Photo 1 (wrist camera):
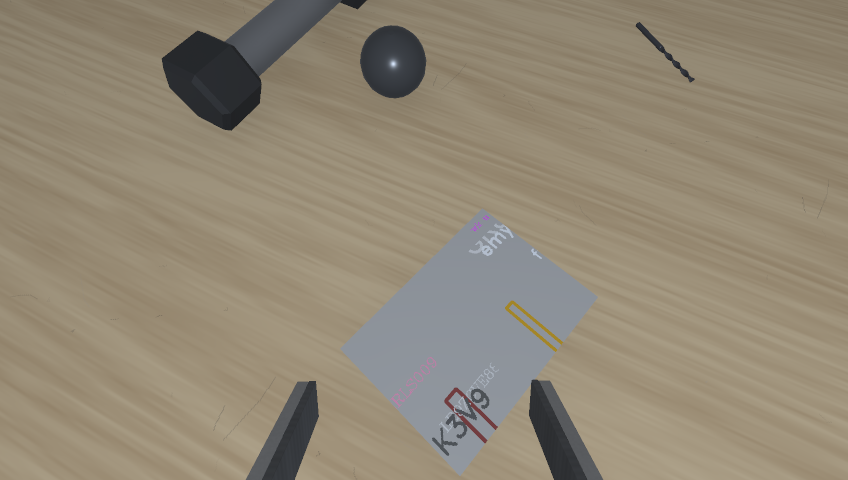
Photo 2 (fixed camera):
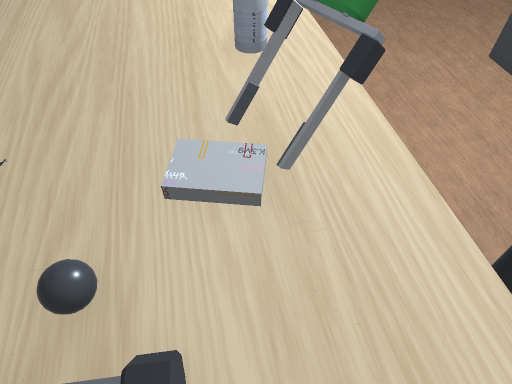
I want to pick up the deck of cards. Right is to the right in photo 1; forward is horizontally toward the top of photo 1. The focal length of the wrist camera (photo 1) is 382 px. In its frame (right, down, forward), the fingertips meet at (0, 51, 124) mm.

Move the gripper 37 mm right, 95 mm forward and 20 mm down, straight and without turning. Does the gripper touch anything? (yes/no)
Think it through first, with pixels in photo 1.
Path of the gripper's tip: (423, 397) to (500, 186)
Height above the table: 41 mm to 21 mm
Nothing is in the way.
Answer: no

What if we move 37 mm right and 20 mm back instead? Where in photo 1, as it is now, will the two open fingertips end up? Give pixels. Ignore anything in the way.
(433, 470) and (661, 468)

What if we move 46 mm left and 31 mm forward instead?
(201, 305) and (393, 304)

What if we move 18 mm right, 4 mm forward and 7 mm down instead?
(376, 385) and (575, 384)
